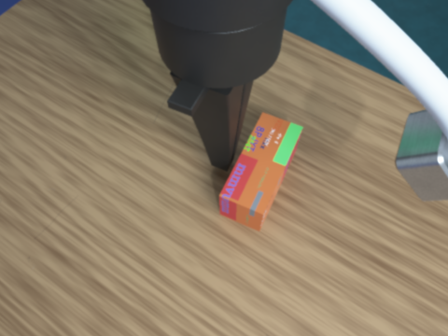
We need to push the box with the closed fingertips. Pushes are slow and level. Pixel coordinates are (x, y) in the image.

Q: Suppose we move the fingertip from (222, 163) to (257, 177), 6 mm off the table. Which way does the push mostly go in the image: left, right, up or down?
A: right

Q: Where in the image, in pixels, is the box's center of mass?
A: (261, 171)

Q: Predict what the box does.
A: It slides along with almost no turn.
